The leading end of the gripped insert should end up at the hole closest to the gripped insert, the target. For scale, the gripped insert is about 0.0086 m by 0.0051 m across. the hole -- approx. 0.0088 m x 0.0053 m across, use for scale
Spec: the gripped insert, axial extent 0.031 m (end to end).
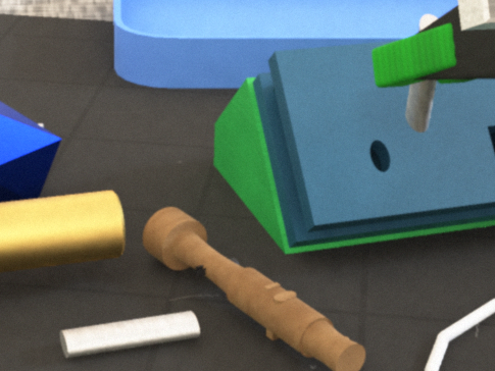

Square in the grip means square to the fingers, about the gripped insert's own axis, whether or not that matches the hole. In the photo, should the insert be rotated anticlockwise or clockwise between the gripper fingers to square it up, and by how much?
It should be rotated 8° anticlockwise between the fingers.
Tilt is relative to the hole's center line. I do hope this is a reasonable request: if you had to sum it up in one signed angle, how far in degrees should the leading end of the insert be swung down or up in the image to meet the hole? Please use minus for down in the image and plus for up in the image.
+18°
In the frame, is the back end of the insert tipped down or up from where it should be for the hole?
up
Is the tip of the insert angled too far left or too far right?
Too far right
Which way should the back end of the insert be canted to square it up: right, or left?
It should be canted right.
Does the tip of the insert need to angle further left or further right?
Further left
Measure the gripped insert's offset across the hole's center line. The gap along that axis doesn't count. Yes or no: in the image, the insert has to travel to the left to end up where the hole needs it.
No
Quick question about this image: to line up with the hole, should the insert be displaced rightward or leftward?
It should be displaced rightward.
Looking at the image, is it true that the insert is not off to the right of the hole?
Yes
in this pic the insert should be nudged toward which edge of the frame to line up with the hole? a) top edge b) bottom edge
a
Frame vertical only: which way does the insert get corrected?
Toward the top
